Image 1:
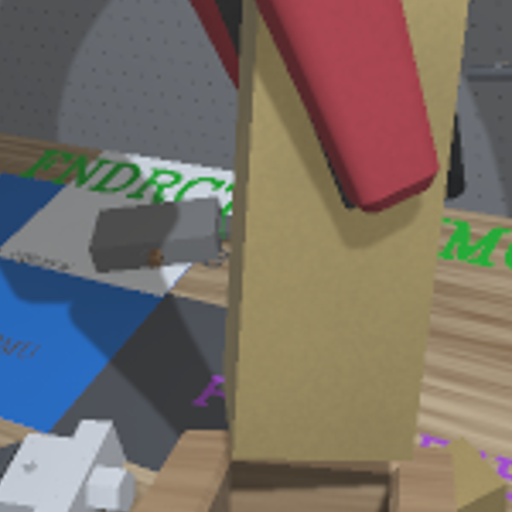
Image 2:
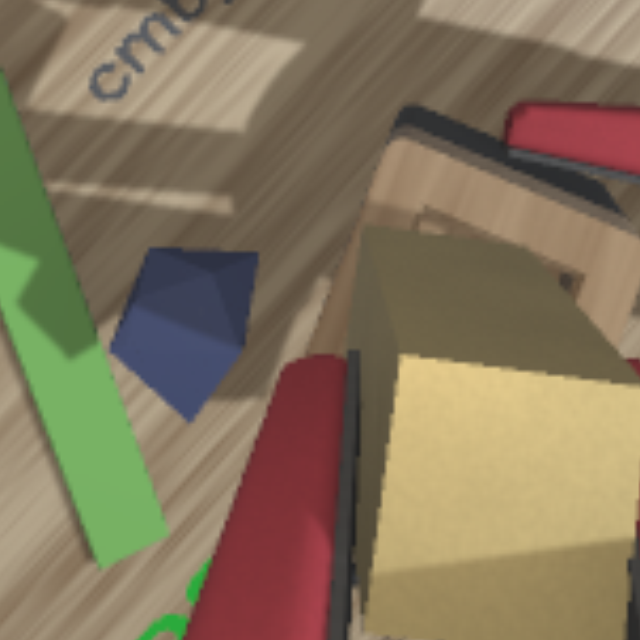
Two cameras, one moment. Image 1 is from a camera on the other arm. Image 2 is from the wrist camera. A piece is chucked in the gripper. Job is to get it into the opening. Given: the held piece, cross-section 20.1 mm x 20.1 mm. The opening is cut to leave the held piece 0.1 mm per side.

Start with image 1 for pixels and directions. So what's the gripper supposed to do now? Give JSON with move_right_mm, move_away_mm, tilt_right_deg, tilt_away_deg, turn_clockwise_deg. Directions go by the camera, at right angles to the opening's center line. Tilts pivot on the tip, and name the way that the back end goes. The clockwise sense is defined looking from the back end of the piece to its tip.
{"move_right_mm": -0.7, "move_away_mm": -4.9, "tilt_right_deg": -3, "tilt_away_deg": 7, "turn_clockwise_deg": 14}

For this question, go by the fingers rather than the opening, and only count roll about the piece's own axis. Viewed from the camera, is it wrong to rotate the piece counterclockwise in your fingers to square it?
No

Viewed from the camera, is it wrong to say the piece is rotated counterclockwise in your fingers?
Yes
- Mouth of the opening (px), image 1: (302, 492)
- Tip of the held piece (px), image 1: (310, 418)
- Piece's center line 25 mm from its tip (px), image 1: (327, 217)
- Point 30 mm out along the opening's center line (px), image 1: (310, 239)
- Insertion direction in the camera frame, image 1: [-0.02, 0.98, 0.21]
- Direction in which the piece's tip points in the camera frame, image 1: [-0.05, 0.94, 0.32]
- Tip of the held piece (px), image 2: (433, 322)
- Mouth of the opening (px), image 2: (470, 324)
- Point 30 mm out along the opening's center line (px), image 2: (474, 408)
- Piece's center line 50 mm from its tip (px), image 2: (503, 491)
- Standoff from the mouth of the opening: 7.4 mm
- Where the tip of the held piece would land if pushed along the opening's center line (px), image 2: (434, 306)
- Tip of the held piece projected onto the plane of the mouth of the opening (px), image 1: (308, 475)

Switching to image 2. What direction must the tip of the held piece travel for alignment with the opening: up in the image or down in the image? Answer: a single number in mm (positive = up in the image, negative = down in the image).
-2.1

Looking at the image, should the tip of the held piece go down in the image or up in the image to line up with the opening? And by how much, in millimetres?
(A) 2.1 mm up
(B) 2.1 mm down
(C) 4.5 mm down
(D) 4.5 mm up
B
